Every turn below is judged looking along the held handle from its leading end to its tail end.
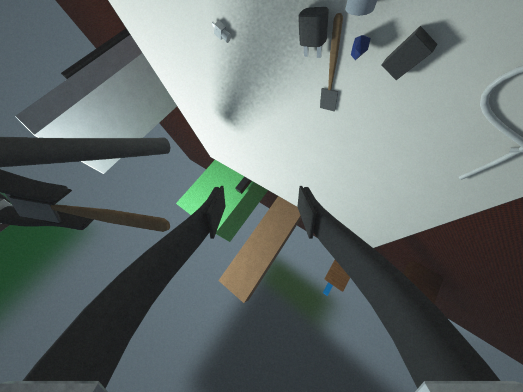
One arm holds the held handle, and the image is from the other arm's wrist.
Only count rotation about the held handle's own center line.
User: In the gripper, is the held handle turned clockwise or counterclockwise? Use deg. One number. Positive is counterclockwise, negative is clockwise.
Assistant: -18
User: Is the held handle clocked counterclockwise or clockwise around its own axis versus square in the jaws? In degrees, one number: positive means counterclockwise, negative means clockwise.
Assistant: -18
